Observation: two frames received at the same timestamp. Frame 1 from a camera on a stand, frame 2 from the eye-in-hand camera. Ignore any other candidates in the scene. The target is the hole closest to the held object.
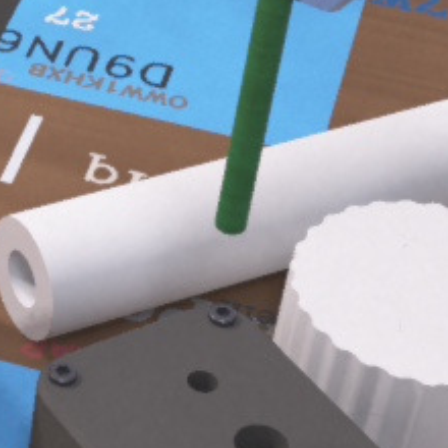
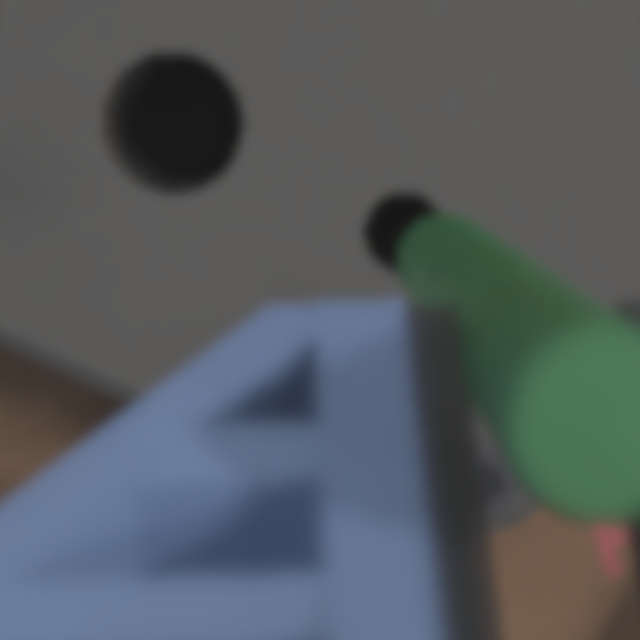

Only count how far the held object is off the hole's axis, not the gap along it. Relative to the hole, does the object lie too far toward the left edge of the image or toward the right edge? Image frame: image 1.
It lies too far toward the left edge.
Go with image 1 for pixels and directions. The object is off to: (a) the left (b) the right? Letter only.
a
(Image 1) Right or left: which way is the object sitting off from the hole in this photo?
left
